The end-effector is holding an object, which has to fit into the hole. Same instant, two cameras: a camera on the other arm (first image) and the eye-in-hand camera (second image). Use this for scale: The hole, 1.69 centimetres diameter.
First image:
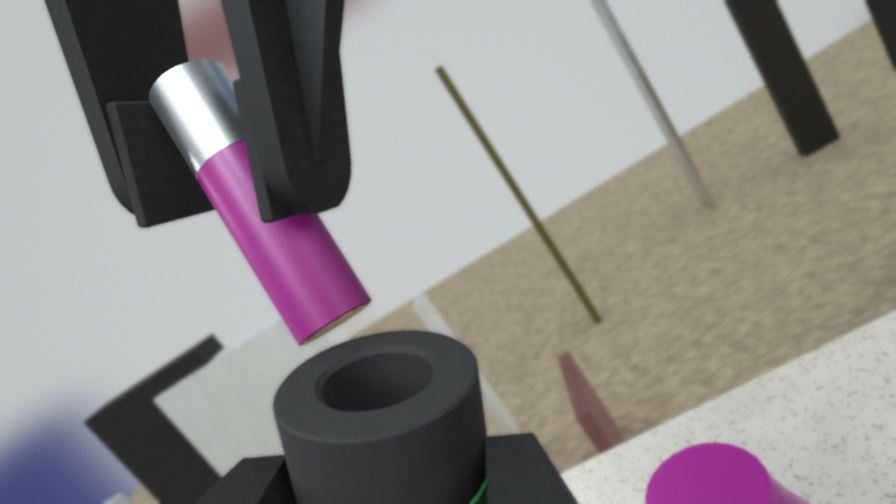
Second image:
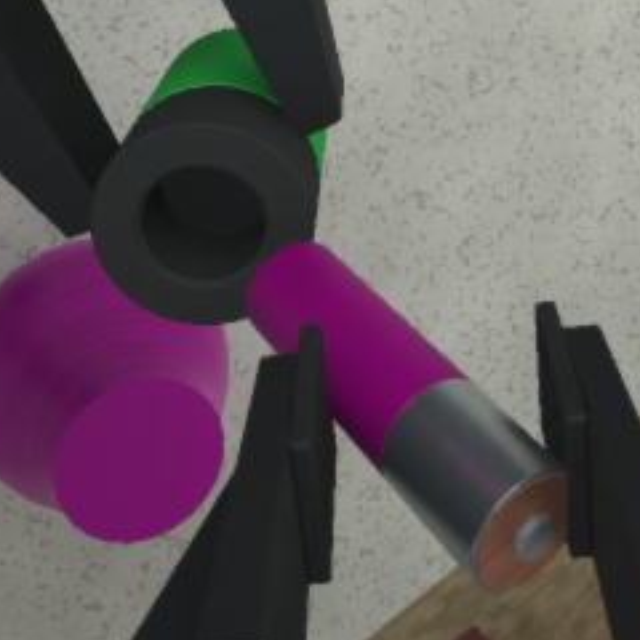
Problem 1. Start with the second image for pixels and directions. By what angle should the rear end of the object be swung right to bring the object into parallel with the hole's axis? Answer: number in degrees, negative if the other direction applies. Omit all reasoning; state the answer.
-32

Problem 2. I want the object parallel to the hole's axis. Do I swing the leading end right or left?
right

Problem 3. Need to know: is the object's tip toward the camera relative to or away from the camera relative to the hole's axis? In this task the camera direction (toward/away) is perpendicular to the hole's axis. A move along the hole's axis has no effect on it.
away
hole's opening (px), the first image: (376, 374)
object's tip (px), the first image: (337, 324)
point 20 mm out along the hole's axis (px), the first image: (351, 247)
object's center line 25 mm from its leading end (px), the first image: (261, 202)
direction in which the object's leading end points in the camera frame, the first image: [0.54, 0.84, -0.08]
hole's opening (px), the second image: (202, 228)
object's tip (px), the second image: (292, 288)
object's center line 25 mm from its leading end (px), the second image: (393, 392)
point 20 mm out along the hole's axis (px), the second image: (176, 302)
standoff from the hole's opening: 3.7 mm
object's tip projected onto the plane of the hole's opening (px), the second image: (294, 275)
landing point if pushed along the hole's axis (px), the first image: (341, 343)

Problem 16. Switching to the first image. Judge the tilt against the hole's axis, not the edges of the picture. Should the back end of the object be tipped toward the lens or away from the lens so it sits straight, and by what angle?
Toward the lens, 26°
